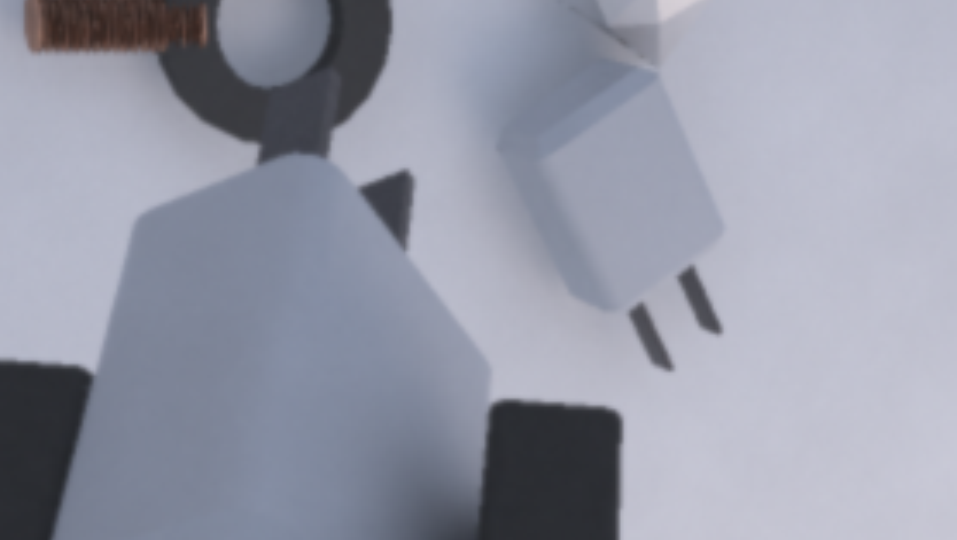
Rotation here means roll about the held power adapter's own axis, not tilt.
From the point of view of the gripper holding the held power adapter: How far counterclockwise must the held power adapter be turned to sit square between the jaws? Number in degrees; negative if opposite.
-31

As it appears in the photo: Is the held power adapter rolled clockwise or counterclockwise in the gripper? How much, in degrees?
counterclockwise, 31 degrees

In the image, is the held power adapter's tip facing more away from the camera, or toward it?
away

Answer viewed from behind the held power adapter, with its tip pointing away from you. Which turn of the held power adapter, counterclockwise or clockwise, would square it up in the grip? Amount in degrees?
clockwise, 31 degrees
